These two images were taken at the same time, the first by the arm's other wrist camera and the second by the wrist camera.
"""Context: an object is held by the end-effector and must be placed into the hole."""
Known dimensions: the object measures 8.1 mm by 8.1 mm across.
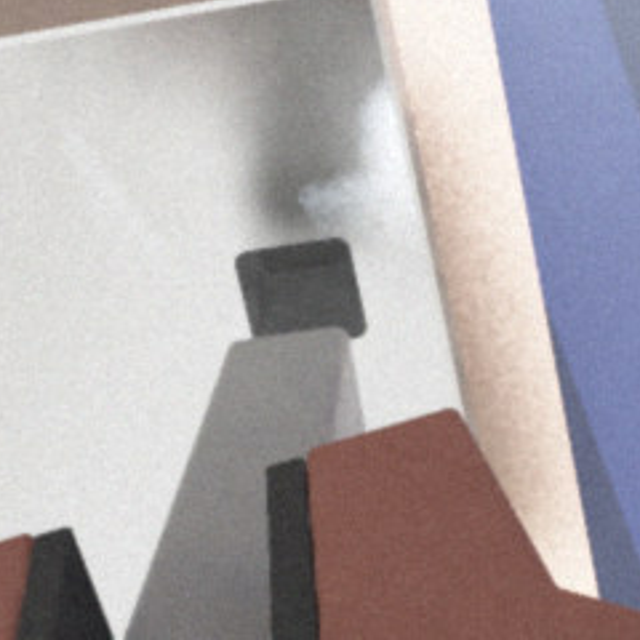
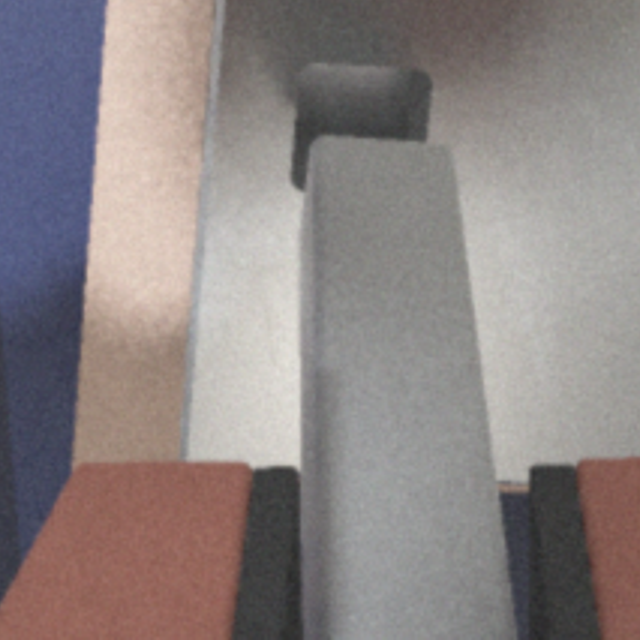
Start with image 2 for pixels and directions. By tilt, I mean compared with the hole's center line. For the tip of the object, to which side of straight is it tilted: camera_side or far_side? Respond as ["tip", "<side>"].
["tip", "camera_side"]
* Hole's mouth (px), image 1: (301, 295)
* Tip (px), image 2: (375, 199)
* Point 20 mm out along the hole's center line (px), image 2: (388, 255)
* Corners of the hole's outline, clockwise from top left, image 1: (231, 253), (347, 235), (370, 336), (256, 353)
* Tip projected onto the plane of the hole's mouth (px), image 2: (361, 131)
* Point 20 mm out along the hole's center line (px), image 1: (292, 476)

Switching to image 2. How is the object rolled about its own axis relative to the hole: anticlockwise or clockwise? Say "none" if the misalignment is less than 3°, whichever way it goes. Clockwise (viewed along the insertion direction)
none
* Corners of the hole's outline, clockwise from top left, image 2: (300, 62), (433, 70), (421, 199), (288, 191)
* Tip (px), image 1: (296, 395)
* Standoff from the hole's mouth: 11.8 mm
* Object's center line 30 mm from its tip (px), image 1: (249, 608)
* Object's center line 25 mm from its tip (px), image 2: (398, 539)

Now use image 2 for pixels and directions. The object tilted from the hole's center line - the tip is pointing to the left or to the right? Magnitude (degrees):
Right, 5°

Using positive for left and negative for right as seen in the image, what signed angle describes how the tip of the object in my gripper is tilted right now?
-5°
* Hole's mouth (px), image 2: (361, 131)
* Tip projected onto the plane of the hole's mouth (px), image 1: (301, 295)

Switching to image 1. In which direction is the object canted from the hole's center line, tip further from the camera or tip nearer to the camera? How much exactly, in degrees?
Further, 16°

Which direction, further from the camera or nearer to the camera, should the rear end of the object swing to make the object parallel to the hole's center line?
Further
